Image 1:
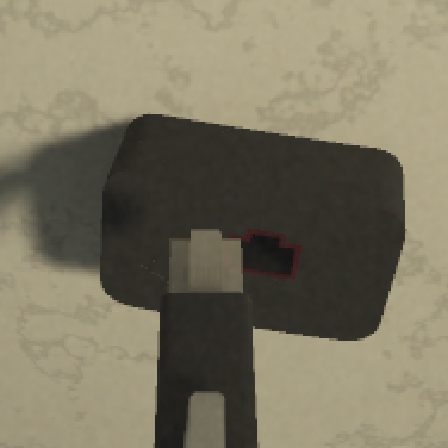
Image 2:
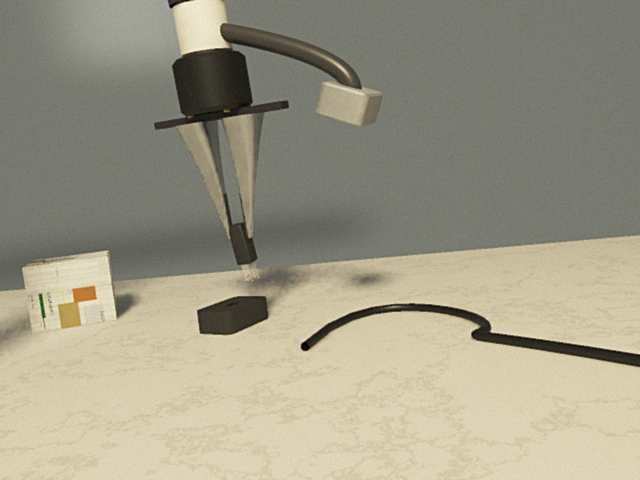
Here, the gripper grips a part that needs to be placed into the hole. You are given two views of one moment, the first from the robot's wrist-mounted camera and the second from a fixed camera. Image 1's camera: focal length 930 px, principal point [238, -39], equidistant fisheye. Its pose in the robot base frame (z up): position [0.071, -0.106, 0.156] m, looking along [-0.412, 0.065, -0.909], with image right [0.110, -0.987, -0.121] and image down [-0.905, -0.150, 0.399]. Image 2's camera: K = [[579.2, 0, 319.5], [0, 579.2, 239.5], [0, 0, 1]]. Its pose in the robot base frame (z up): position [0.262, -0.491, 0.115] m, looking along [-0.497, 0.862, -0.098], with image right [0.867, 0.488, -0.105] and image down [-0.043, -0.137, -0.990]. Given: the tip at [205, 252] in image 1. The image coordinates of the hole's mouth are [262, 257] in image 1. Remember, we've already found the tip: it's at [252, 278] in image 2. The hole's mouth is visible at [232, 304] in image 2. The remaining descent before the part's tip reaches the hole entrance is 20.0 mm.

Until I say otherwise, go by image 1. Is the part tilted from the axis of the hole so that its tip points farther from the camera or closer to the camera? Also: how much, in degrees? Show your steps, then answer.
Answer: Tip at [205, 252]
20 mm back along its center line: [206, 344]
If it were straight, that would be at [186, 337]
The difference has a component of 4.7 px farther from the camera
At about 4.32 px/mm, that's 4.7 / 4.32 = 1.1 mm
Its back end leans asin(1.1 / 20) = 3° that way, so its tip points closer to the camera
Answer: 3° closer
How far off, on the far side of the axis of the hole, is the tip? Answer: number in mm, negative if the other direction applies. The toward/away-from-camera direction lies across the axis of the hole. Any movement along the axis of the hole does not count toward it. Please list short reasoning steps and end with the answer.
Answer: Image 1: tip at [205, 252], hole at [262, 257]
Image 2: tip at [252, 278], hole at [232, 304]
Let g be the gap along the axis, d the offset away from image 1's camera, and s the offset to the right in image 1
s ≈ -10.2 mm
In image 1 it looks 0.5 mm out along the axis: 0.67 g + 0.74 d + 0.03 s = 0.5
In image 2 it looks 19.0 mm out along the axis: 0.98 g + 0.12 d - 0.14 s = 19.0
Solving: g = 20.0 mm, d = -17.0 mm
Answer: -17.0
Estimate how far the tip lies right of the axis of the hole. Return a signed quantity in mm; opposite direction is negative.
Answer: -10.2
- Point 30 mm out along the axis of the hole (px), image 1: [244, 371]
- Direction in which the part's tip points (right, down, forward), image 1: [-0.03, -0.47, 0.88]
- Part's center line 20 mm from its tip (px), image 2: [246, 256]
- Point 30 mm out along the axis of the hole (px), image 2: [227, 269]
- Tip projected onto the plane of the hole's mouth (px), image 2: [254, 301]
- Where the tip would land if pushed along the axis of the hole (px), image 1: [222, 181]
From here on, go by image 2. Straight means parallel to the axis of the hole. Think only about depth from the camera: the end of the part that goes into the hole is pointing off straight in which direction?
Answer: Away from the camera
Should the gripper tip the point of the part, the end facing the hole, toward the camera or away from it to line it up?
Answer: Toward the camera
